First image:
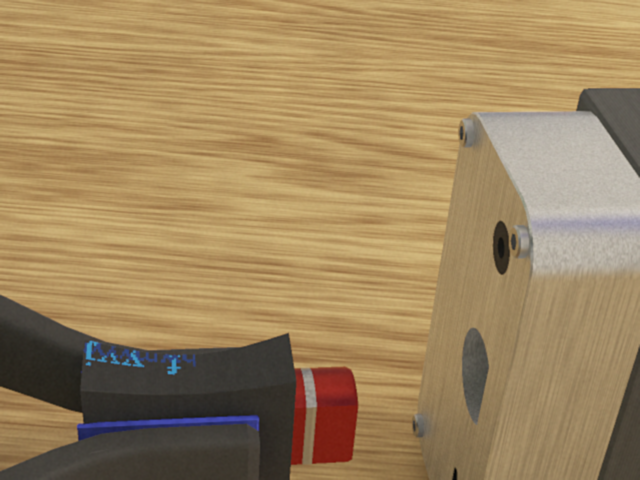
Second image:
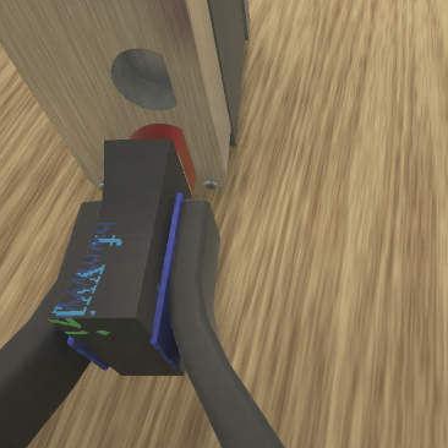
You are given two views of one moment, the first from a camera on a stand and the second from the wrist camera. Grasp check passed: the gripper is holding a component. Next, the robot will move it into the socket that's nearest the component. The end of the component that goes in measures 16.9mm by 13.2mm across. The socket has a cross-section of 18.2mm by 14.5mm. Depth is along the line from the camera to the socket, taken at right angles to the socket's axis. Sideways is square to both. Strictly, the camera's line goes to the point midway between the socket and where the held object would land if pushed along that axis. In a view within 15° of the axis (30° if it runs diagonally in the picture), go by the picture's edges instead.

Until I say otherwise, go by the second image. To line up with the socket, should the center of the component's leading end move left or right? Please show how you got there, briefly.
Leading end at x=168, y=151, socket at x=149, y=81
Gap along the axis ≈ 24.8 mm
Pushed straight in, it lands at x=182, y=79
Its miss has a component of 32.2 px right
Scale that way ≈ 4.27 px/mm
Offset = 32.2 / 4.27 = 7.5 mm
Answer: left
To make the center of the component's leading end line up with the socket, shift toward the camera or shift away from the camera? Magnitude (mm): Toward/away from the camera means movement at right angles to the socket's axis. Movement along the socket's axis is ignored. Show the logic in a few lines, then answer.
The second image: leading end at x=168, y=151, socket at x=149, y=81
The first image: leading end at x=351, y=414, socket at x=475, y=376
Let g be the gap along the axis, d the offset away from the second image's camera, and s the offset to the right in the second image
s ≈ 7.5 mm
In the second image it looks 12.5 mm out along the axis: 0.64 g + 0.77 d - 0.04 s = 12.5
In the first image it looks 22.0 mm out along the axis: 0.96 g + 0.26 d - 0.1 s = 22.0
Solving: g = 24.8 mm, d = -4.0 mm
Answer: away, 4.0 mm
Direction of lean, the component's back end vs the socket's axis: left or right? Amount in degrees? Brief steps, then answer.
Leading end at x=168, y=151
30 mm back along its center line: x=144, y=270
If it were straight, that would be at x=145, y=270
The difference has a component of 1.0 px left
At about 5.71 px/mm, that's 1.0 / 5.71 = 0.2 mm
Its back end leans asin(0.2 / 30) = 0° that way
Answer: 0°
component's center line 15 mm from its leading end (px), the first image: x=266, y=418
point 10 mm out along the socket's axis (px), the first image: x=422, y=378
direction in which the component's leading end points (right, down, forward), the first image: [0.99, -0.02, 0.14]
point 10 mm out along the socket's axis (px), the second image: x=142, y=108
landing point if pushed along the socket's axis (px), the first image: x=487, y=407
